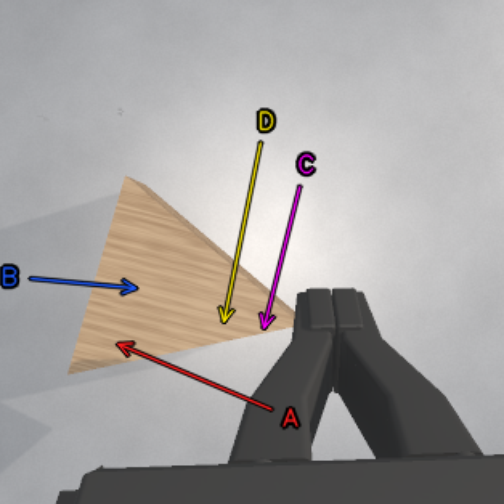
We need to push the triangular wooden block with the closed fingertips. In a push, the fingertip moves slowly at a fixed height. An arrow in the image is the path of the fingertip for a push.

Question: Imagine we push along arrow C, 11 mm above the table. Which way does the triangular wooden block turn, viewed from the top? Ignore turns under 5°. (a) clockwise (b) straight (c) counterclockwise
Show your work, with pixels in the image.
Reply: The push goes from [299, 186] to [264, 327].
In the image, it goes mostly down.
The center of mass is at [173, 286].
The push's line passes right of the center of mass.
Pushing down, right of the center of mass, turns it clockwise.
Answer: a
